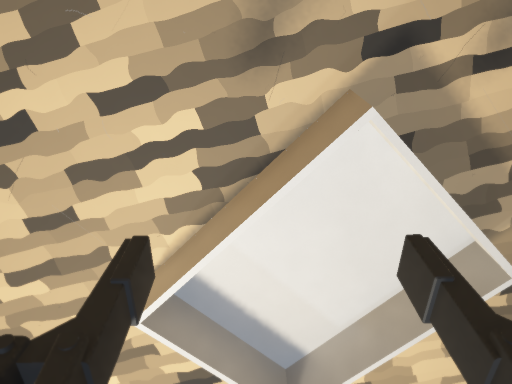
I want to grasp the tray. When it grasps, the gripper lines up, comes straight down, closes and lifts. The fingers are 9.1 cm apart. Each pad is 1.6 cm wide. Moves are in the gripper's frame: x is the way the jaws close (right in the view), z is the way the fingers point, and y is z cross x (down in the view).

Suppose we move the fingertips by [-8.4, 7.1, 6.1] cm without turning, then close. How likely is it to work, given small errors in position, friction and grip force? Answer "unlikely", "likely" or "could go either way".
likely

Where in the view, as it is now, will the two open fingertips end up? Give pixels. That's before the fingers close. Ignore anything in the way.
[50, 291] and [202, 290]
